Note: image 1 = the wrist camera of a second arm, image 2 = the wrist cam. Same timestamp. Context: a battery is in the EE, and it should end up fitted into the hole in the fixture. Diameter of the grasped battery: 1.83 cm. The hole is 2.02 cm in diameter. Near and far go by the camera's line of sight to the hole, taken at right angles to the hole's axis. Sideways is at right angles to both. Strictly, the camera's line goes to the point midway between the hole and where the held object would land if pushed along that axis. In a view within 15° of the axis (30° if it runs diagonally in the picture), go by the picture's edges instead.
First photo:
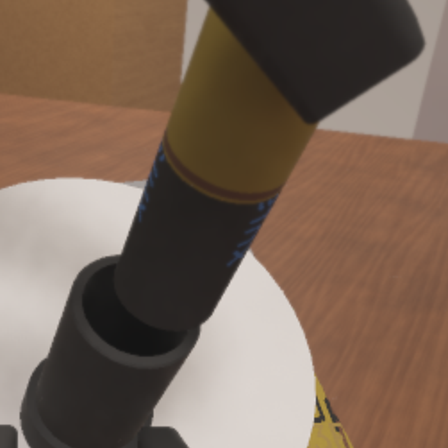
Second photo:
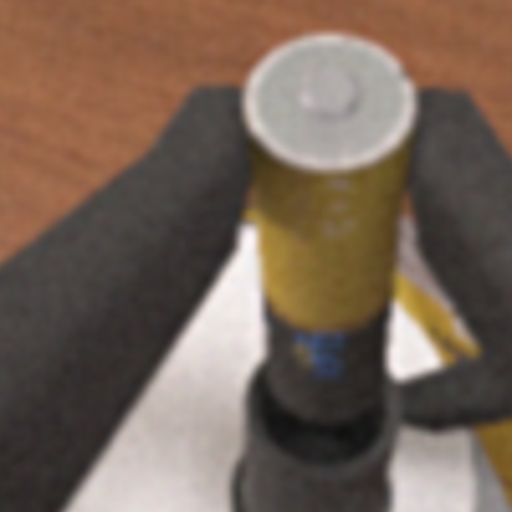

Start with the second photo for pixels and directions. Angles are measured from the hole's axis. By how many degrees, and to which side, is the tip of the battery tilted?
2.9° to the right
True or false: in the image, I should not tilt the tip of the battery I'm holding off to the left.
False
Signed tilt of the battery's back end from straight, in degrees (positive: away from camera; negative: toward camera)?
-1.7°
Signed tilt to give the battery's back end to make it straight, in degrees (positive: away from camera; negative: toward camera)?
+1.7°
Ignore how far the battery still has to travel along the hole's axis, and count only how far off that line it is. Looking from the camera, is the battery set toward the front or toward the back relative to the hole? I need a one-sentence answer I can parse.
It is set toward the back.
